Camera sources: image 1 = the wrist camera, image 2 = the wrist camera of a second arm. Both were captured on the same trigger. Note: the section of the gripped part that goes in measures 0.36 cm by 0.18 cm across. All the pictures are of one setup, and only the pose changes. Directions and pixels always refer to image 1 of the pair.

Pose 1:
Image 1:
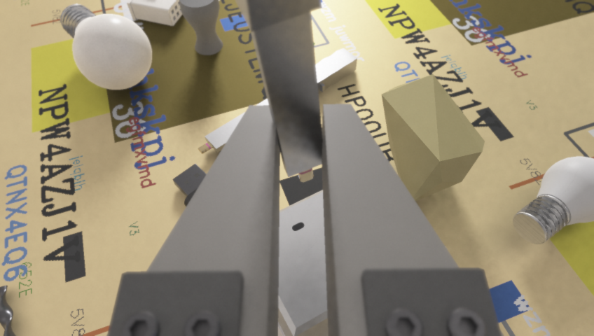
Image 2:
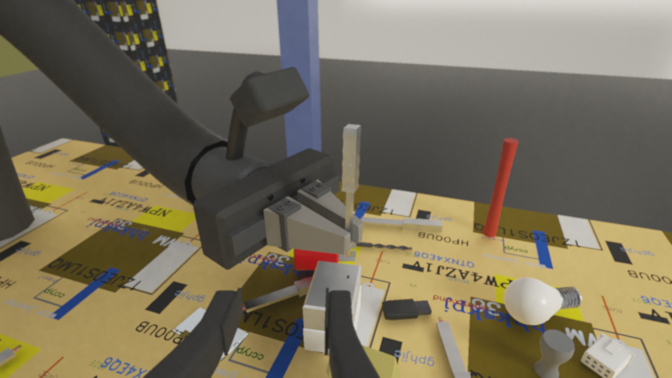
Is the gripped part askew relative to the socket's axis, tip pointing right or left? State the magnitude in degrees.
5° right
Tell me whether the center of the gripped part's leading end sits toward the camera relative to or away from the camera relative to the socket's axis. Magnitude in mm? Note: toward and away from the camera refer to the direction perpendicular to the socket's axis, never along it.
2 mm away
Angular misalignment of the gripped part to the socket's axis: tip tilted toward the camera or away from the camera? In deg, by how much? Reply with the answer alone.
3° away
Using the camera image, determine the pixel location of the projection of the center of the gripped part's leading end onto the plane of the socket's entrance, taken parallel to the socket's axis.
[306, 221]

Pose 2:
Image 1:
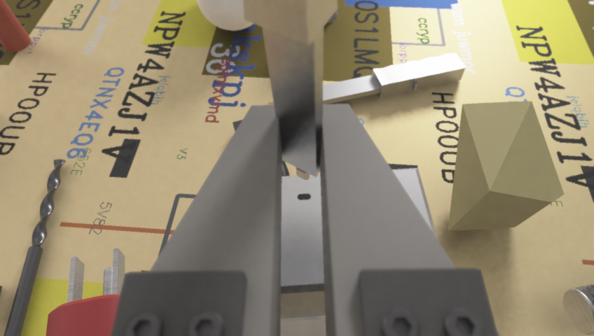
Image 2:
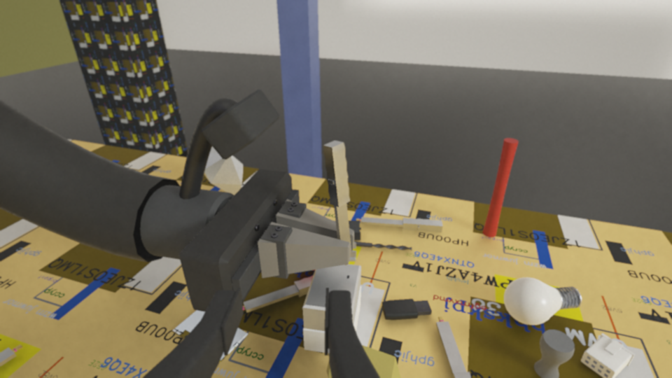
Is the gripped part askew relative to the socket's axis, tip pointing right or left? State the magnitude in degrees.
2° right
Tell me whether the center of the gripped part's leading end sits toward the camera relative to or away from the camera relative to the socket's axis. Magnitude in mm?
1 mm toward
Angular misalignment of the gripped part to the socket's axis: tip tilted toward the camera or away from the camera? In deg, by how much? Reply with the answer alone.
6° away
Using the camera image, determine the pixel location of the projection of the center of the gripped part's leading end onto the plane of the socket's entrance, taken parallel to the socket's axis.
[303, 200]

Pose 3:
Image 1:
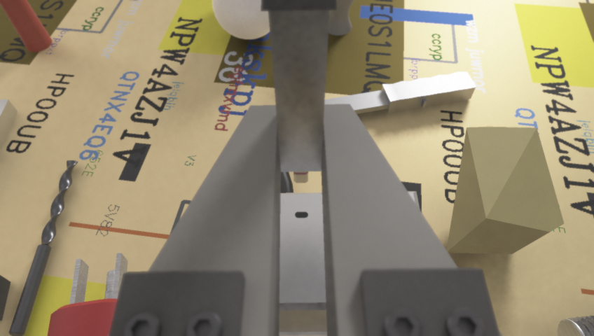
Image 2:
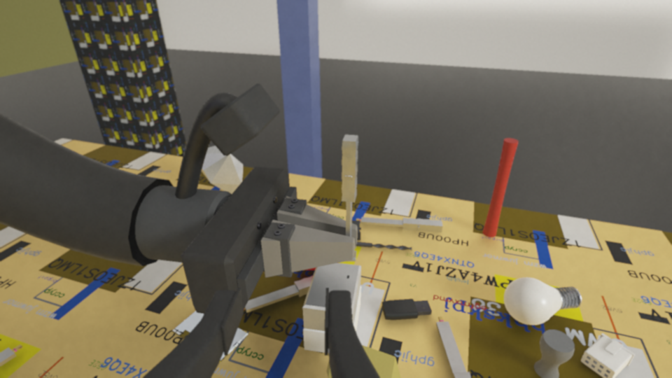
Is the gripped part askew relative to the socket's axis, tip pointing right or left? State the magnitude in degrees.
0°
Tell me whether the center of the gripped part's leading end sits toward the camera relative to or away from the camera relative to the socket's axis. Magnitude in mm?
0 mm
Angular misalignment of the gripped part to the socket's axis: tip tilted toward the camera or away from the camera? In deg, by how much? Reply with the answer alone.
0°
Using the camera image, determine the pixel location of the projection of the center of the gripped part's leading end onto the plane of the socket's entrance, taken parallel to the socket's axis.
[301, 214]

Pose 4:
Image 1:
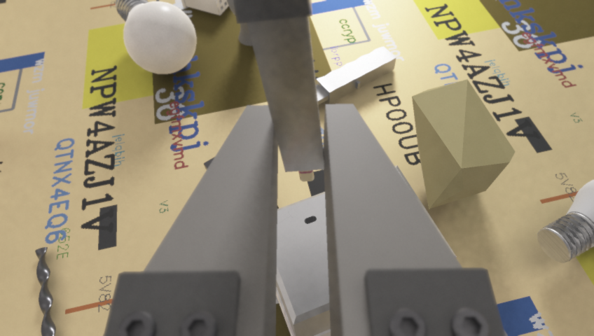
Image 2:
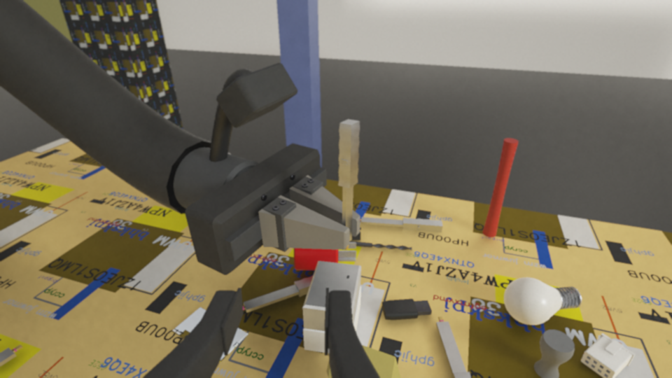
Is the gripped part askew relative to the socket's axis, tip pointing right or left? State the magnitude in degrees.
4° right
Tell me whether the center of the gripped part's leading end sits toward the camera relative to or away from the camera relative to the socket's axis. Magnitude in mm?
2 mm toward
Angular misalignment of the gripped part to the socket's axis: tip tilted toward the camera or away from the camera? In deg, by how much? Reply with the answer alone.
1° away
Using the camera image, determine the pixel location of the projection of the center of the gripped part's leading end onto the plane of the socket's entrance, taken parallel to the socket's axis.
[309, 224]
